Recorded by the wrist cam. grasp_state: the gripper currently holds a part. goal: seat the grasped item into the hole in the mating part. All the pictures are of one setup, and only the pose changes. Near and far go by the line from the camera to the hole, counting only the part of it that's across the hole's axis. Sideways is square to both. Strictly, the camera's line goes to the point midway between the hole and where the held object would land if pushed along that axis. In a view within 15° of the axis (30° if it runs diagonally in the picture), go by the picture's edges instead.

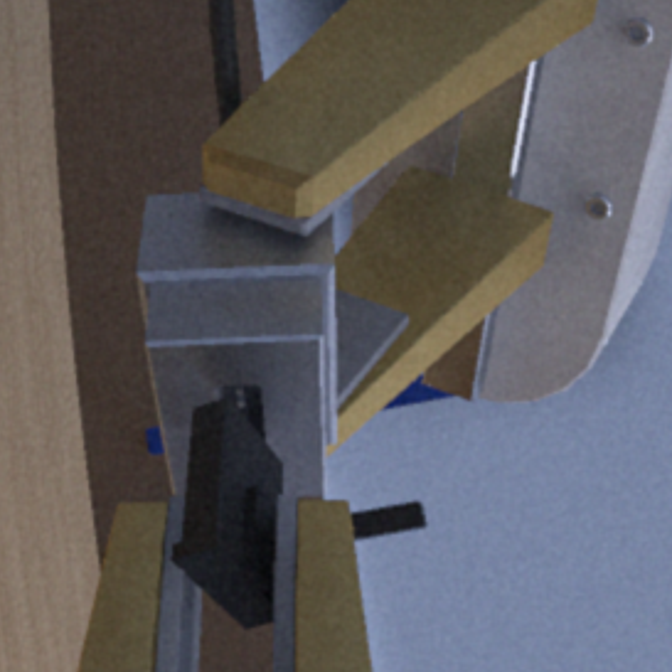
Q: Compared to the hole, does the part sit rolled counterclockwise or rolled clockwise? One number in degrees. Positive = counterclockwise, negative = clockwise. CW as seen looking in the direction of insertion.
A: +24.9

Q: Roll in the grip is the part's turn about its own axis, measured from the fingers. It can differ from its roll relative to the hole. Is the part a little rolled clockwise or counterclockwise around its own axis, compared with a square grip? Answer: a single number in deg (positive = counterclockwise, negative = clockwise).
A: +24.9
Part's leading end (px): [239, 435]
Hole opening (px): [242, 426]

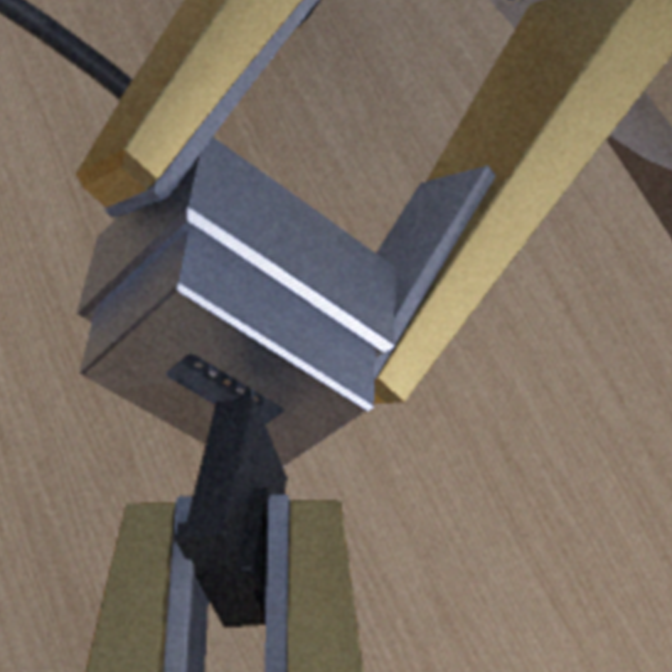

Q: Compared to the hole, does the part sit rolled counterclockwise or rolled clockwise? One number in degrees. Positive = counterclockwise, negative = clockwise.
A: -32.5

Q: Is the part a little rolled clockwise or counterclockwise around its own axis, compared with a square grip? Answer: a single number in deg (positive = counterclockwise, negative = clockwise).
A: +14.1
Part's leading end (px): [252, 440]
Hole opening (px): [225, 392]

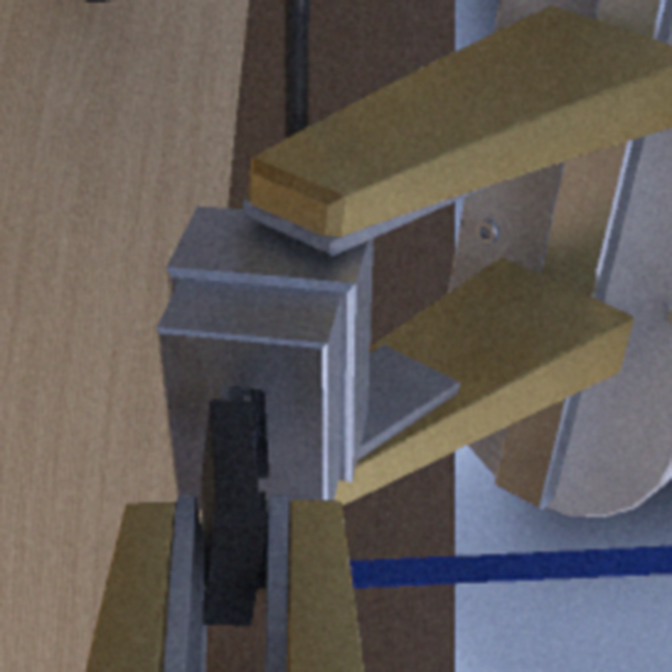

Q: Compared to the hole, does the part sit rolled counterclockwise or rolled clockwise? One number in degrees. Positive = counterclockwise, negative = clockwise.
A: -9.2

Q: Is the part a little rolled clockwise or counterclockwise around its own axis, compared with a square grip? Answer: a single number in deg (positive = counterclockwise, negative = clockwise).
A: -9.9
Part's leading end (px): [224, 443]
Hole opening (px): [245, 433]
